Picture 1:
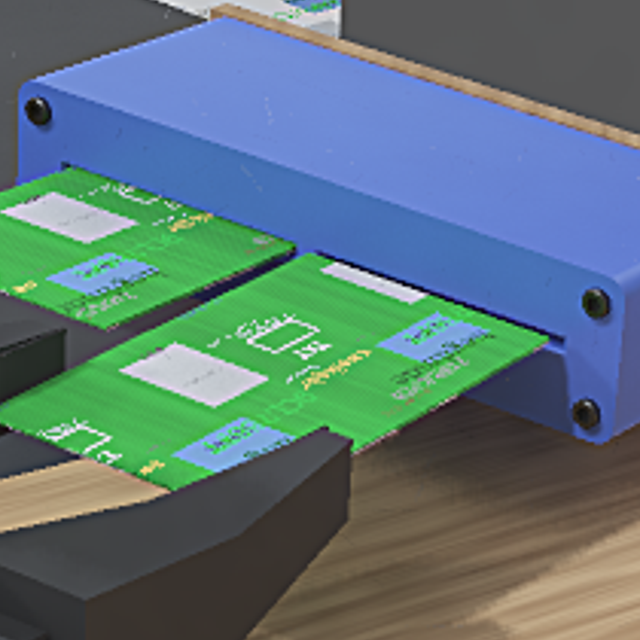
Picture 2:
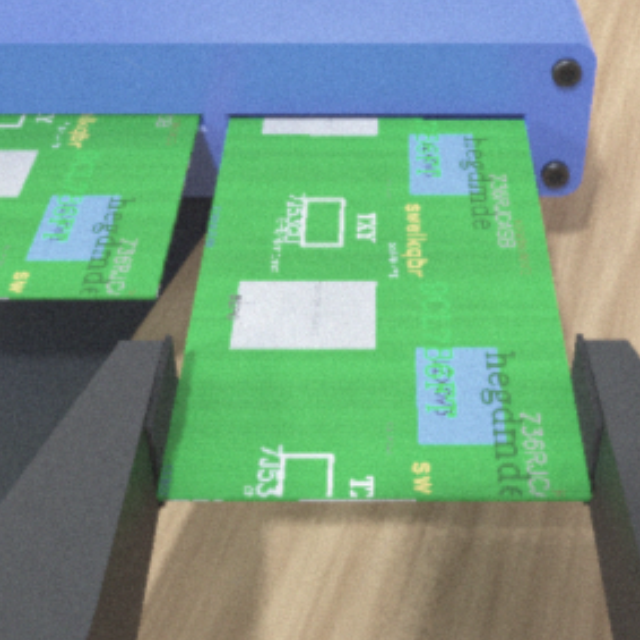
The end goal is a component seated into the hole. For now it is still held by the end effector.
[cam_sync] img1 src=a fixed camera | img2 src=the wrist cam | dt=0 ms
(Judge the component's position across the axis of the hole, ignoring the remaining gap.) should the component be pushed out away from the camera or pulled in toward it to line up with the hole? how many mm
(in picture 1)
pushed out away from the camera, 1 mm
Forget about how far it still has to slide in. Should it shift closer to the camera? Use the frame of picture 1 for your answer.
No
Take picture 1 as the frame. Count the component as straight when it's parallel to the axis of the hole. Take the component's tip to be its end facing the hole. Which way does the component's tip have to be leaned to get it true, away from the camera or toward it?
Away
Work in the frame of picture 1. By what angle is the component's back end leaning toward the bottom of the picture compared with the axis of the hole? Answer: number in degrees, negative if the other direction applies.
2
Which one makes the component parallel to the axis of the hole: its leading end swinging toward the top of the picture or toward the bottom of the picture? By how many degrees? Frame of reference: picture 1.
Down, 2°
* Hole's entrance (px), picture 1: [437, 301]
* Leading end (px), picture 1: [428, 296]
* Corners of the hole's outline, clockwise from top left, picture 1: [316, 253], [563, 339], [562, 351], [316, 264]
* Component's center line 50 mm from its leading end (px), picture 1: [251, 390]
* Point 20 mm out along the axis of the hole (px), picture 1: [371, 332]
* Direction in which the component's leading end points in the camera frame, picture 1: [0.47, -0.38, 0.80]
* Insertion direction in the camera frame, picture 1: [0.46, -0.34, 0.82]
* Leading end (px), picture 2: [377, 121]
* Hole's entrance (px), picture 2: [377, 121]
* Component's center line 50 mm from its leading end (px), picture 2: [375, 304]
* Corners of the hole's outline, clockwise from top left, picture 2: [229, 116], [525, 116], [524, 127], [230, 127]
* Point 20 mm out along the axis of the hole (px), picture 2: [378, 180]
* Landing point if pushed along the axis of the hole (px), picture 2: [377, 113]
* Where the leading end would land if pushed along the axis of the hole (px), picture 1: [438, 292]
